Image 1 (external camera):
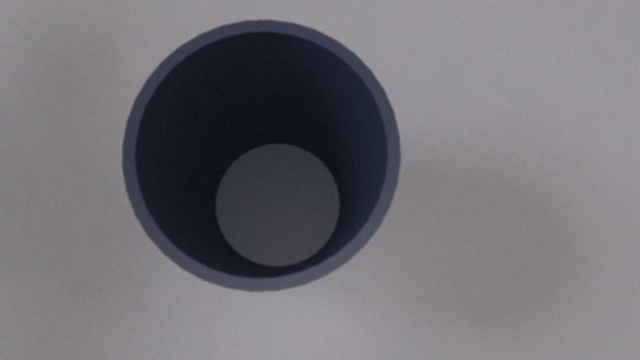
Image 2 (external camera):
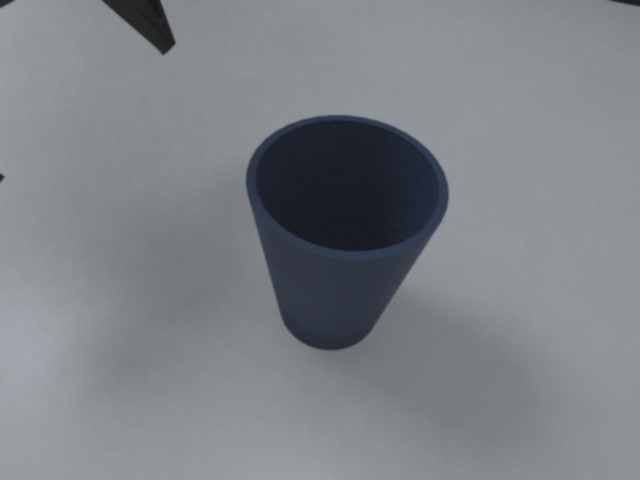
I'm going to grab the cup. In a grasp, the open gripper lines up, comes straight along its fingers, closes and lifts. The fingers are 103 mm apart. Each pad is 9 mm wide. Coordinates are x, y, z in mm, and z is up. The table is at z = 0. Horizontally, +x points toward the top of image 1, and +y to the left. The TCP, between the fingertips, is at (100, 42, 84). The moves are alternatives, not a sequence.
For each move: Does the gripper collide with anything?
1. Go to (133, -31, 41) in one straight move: No
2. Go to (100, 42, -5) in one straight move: Yes
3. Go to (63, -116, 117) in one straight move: No
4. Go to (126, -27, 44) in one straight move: No
